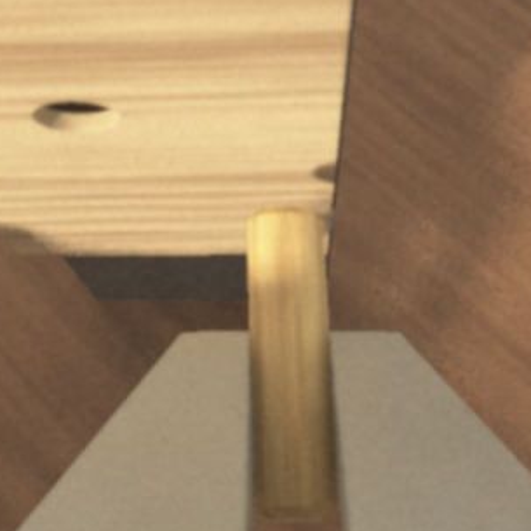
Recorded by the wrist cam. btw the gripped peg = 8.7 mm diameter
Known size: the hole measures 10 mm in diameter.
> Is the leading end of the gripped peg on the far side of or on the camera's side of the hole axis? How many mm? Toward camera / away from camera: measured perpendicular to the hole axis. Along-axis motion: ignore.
10.1 mm to the far side
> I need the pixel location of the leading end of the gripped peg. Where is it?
[284, 213]
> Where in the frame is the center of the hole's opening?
[76, 117]
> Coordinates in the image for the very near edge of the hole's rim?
[72, 101]
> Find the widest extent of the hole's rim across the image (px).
89
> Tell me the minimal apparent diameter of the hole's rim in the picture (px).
31
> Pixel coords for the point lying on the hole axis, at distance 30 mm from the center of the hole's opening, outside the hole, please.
[56, 412]
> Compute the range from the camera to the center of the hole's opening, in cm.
12.0 cm
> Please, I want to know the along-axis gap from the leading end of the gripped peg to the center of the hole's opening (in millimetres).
7.6
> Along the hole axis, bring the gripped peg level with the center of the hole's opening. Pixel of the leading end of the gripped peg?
[281, 150]
